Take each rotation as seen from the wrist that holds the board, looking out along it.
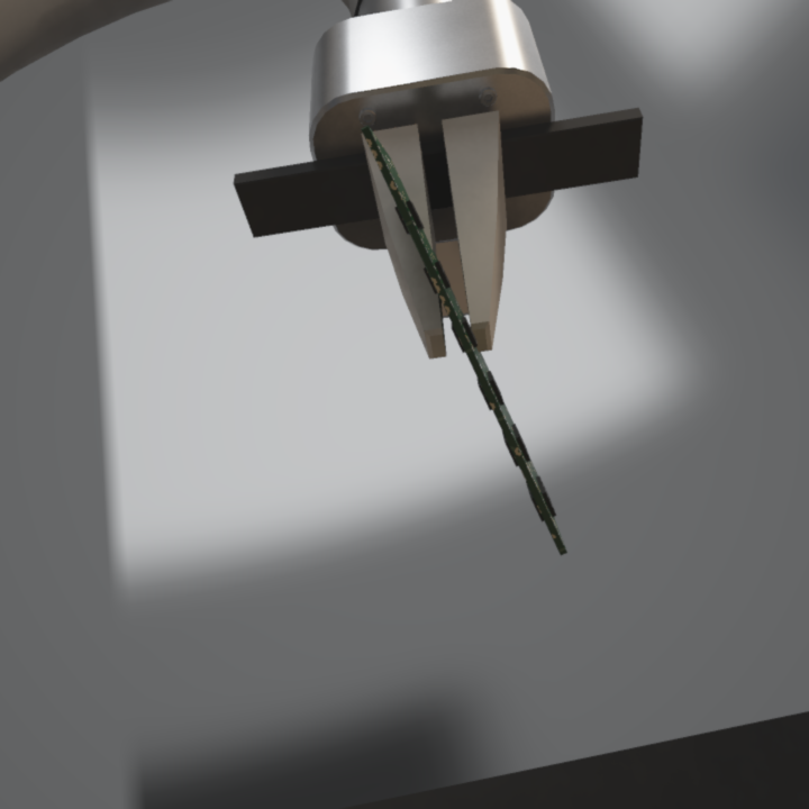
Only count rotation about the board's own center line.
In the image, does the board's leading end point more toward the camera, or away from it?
Toward

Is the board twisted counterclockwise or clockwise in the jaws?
Clockwise
